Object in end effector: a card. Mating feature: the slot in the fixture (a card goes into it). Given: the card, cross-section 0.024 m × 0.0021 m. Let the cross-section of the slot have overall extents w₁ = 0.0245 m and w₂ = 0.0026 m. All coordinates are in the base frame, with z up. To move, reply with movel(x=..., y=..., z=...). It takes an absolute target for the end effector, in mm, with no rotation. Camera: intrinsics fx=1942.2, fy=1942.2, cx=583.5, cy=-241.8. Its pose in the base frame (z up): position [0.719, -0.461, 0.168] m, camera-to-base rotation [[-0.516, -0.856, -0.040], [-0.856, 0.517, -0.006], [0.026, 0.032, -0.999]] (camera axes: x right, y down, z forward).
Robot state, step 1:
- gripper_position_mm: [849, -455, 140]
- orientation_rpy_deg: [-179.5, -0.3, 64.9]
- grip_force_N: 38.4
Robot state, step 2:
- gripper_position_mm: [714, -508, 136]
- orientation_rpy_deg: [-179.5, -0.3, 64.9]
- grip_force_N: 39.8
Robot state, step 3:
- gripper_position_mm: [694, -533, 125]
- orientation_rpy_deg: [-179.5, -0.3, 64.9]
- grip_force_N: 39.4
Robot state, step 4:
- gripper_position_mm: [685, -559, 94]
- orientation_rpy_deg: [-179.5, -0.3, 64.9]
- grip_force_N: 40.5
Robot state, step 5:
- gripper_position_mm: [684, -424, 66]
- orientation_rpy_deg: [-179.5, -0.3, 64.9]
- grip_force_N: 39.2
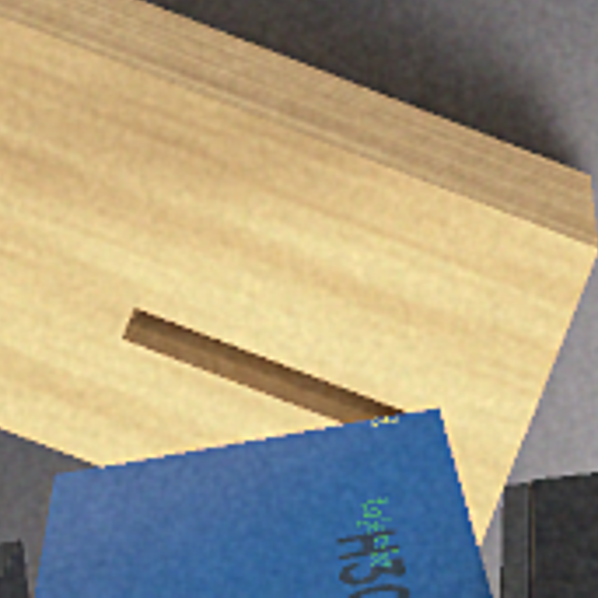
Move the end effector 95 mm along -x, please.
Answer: movel(x=589, y=-424, z=66)
